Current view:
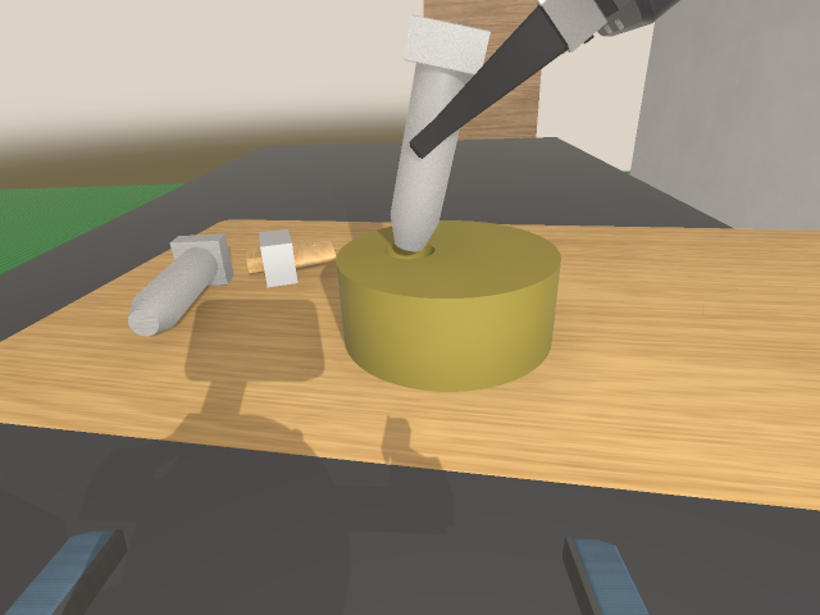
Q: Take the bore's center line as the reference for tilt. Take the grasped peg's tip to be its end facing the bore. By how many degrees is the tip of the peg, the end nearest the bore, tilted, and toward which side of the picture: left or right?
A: 12° to the left

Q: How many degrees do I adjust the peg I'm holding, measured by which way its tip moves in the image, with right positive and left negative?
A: 12°

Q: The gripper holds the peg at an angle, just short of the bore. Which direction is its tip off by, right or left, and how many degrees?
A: Left, 12 degrees

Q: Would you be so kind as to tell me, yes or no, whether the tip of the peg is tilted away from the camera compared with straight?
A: Yes
